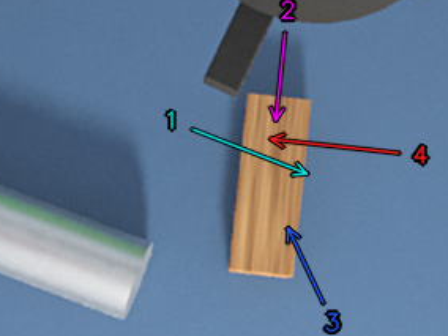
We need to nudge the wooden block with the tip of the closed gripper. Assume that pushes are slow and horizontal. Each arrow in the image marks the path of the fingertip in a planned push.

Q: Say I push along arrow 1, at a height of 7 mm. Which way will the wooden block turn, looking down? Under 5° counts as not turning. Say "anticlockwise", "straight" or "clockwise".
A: clockwise
